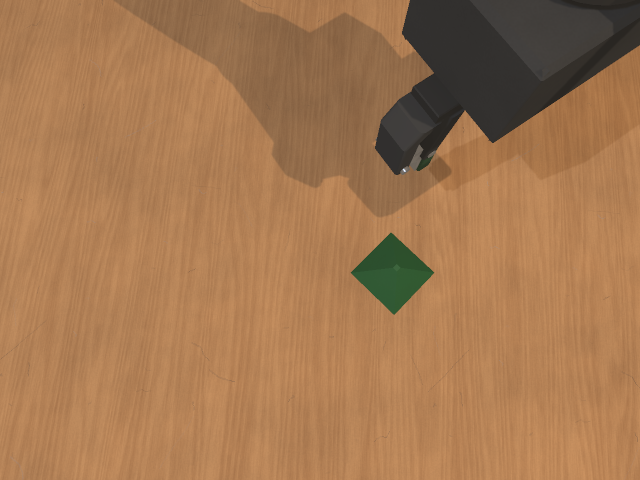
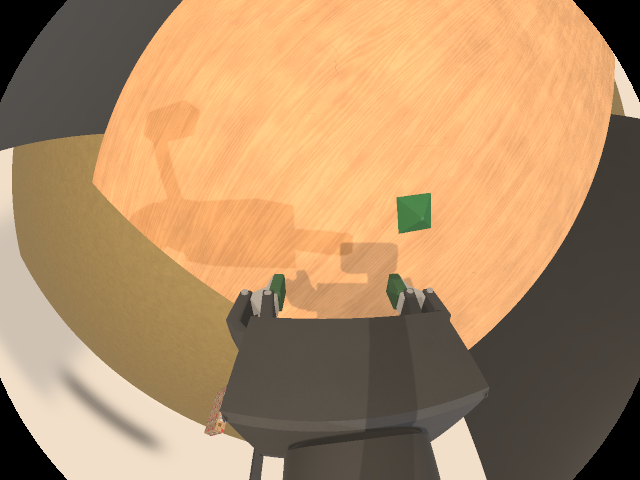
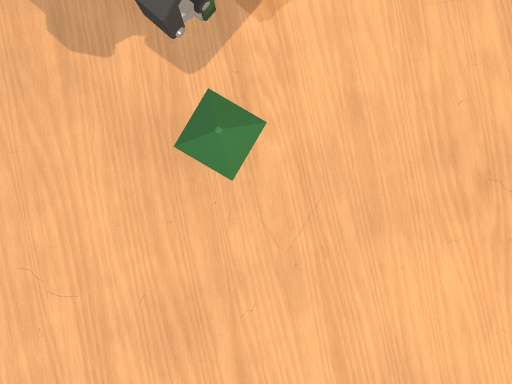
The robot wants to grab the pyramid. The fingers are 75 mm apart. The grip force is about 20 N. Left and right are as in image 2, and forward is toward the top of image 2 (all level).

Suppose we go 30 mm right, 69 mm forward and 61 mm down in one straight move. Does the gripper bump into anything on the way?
Yes
